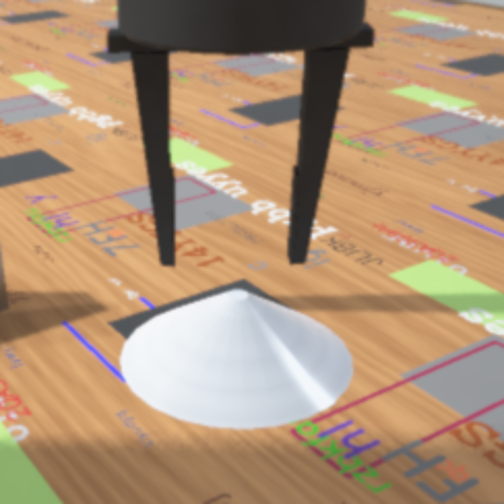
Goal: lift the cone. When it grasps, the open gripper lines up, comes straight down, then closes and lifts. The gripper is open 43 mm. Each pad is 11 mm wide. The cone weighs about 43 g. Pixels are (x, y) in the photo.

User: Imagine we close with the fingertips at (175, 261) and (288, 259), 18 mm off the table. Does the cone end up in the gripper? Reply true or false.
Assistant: false
